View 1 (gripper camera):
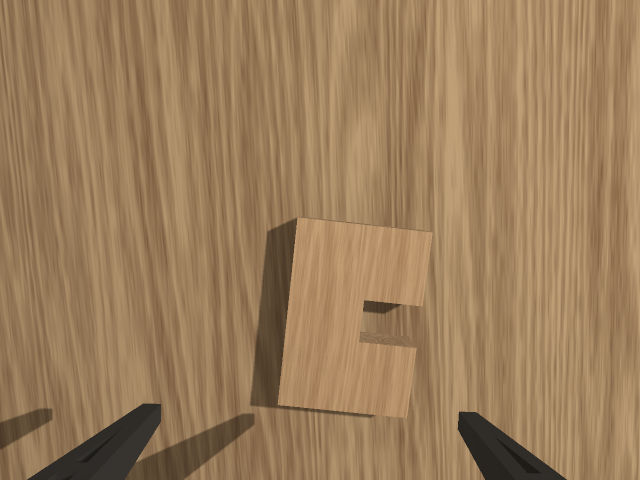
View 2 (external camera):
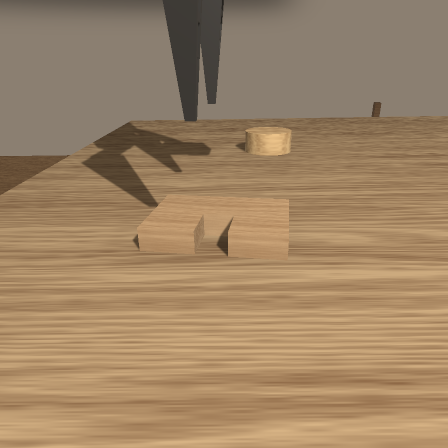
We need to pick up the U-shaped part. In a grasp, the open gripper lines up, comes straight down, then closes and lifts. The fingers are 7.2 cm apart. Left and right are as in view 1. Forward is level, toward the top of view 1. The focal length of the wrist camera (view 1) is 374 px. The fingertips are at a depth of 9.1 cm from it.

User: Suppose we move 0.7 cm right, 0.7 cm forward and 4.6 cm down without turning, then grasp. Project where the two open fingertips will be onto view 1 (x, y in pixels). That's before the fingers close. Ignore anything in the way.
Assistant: (231, 325) and (430, 331)

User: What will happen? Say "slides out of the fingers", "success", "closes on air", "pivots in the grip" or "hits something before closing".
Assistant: closes on air

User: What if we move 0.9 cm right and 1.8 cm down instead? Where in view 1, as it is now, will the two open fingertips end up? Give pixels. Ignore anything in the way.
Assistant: (218, 377) and (465, 384)

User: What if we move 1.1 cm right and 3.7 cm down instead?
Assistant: (238, 352) and (449, 358)

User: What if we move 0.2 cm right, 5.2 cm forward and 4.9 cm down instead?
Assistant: (218, 200) and (418, 206)

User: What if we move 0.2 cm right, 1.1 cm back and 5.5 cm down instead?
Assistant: (226, 362) and (410, 367)
